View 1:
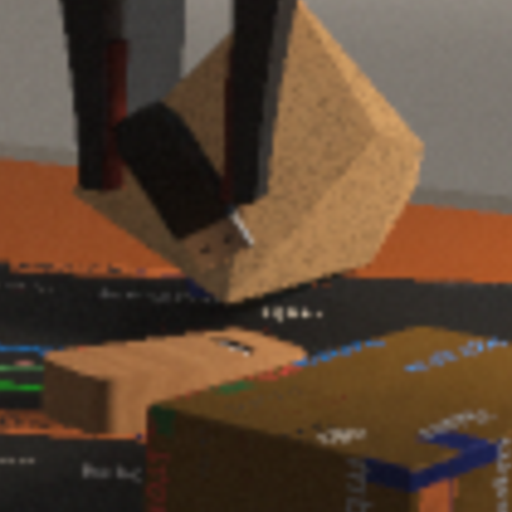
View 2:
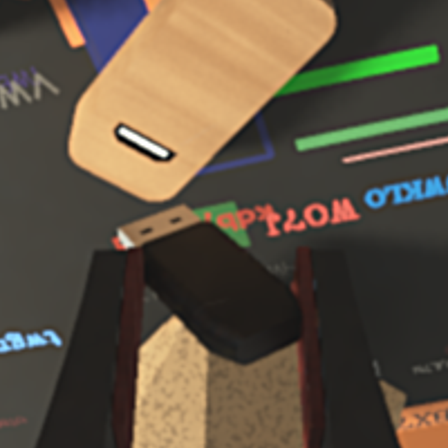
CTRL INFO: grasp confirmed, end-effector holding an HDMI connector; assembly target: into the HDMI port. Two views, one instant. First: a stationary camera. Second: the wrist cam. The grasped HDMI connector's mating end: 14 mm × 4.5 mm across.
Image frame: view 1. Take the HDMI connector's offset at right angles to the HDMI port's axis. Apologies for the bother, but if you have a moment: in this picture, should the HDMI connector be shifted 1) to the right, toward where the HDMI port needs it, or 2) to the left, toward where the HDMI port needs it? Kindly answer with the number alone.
1
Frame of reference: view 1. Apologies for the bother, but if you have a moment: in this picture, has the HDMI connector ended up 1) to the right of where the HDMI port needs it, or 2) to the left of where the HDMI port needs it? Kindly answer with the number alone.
2
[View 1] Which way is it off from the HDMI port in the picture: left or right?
Left
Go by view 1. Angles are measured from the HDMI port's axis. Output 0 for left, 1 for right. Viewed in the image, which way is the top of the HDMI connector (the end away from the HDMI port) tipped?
0
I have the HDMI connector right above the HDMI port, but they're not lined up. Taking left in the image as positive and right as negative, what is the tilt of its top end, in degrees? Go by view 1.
34°
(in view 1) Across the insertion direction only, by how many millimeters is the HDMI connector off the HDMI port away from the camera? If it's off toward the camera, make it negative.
+3 mm
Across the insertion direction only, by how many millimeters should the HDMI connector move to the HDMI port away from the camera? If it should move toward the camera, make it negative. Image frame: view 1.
-3 mm
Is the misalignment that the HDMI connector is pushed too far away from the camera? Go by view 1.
Yes
